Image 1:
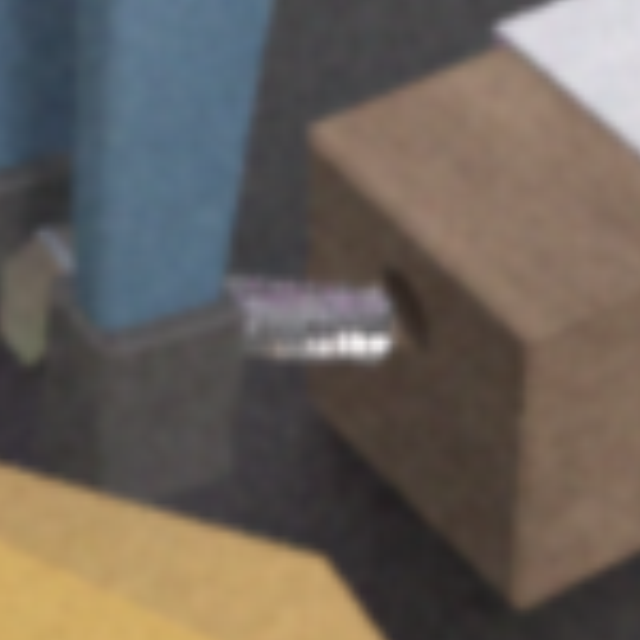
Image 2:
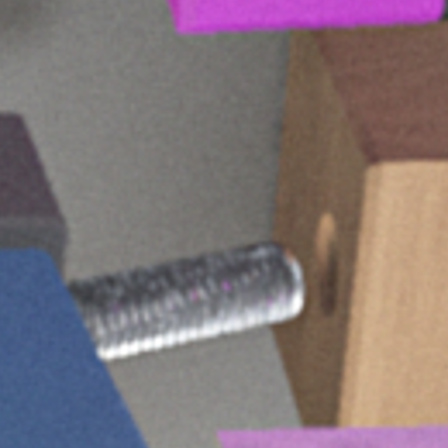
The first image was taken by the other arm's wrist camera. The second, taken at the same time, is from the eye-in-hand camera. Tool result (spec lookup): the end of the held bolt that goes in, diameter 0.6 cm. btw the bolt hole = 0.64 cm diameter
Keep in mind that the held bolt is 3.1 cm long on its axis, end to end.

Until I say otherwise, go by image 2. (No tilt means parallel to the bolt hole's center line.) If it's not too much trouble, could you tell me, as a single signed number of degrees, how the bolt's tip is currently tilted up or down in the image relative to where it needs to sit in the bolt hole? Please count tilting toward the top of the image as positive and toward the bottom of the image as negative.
+8°
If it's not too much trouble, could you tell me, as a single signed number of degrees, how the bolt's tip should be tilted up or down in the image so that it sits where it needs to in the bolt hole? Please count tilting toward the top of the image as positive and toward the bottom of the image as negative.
-8°
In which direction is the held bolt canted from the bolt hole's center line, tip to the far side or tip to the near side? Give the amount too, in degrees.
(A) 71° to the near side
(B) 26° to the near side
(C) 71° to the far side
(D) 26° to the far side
D
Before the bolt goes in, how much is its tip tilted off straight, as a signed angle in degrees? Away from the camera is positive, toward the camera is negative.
+26°
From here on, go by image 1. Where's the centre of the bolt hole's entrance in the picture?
[400, 309]
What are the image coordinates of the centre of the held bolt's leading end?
[371, 326]
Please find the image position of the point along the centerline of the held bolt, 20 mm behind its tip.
[161, 310]
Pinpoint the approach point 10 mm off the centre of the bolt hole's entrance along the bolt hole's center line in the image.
[295, 357]
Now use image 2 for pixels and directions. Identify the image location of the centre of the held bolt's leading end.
[279, 280]
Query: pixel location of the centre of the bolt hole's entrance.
[327, 265]
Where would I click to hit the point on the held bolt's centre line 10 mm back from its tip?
[161, 303]
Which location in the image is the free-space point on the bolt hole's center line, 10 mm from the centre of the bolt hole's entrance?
[185, 269]
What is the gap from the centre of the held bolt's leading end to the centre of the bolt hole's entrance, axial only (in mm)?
3.4
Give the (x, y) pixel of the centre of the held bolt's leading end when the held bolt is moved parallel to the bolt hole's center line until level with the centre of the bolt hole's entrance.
[327, 278]
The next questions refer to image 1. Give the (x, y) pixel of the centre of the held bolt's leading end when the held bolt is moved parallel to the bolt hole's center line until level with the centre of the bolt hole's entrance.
[406, 310]
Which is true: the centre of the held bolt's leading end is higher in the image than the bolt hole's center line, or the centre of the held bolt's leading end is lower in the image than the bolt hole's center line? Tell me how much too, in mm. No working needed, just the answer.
0.2 mm lower
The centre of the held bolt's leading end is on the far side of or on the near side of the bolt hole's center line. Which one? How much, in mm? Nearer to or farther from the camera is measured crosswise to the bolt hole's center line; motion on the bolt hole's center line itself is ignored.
0.9 mm to the near side
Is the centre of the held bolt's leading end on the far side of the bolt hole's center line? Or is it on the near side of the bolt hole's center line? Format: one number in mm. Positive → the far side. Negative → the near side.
-0.9
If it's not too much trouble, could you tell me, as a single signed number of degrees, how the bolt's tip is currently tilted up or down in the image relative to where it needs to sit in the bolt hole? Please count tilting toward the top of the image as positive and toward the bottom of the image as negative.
-22°
